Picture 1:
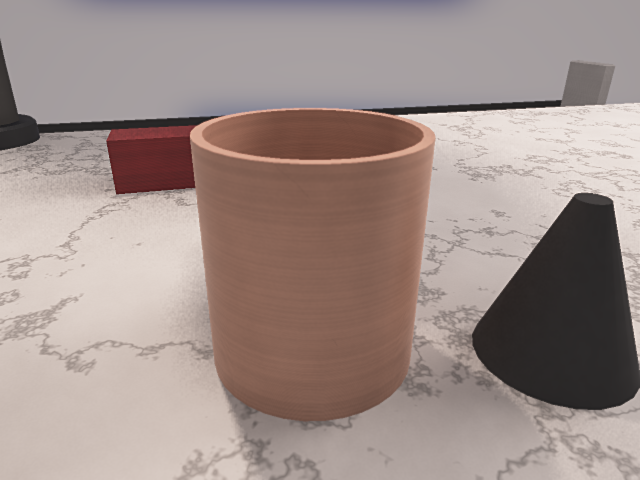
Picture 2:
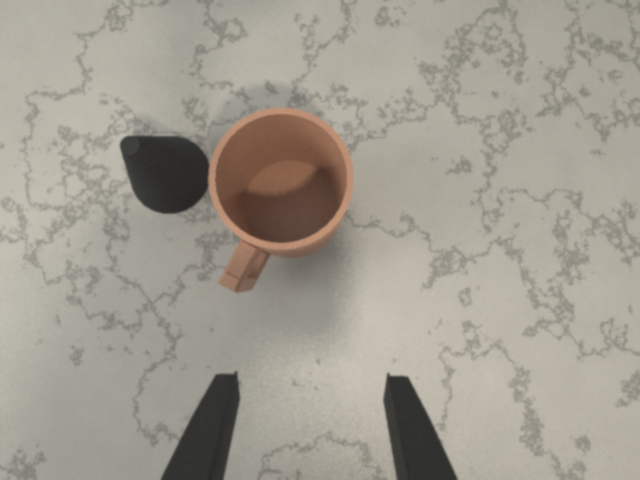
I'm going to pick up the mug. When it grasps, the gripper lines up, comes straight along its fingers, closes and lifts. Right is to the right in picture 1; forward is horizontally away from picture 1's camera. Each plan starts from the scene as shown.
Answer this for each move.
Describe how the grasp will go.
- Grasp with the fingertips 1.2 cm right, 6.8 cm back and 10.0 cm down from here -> A finger hits the mug on the way in.
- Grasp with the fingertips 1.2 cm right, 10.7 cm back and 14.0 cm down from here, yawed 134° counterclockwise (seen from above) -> A finger hits the mug on the way in.
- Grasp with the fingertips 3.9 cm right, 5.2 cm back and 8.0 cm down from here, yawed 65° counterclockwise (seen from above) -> It's held firmly, and lifts cleanly.
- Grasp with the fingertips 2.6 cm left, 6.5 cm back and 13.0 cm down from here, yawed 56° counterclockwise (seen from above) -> The fingers miss it, and close on air.
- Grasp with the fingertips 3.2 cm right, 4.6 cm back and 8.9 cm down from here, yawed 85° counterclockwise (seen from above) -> It's held firmly, and lifts cleanly.
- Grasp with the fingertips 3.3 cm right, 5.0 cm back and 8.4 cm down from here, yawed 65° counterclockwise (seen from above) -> It's held firmly, and lifts cleanly.
